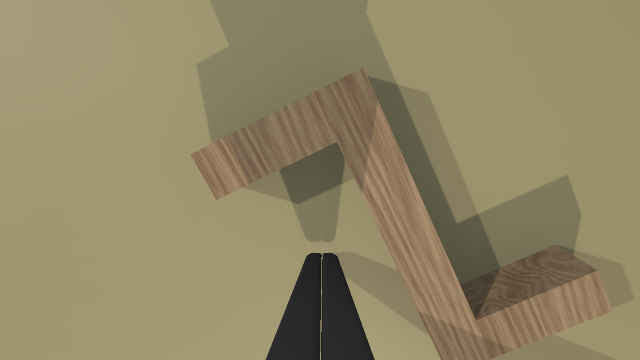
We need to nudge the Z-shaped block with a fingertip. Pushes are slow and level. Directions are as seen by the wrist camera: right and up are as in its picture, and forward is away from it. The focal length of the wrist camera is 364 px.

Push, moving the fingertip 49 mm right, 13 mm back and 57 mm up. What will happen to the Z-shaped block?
It slides, and turns clockwise by about 35° (seen from above).
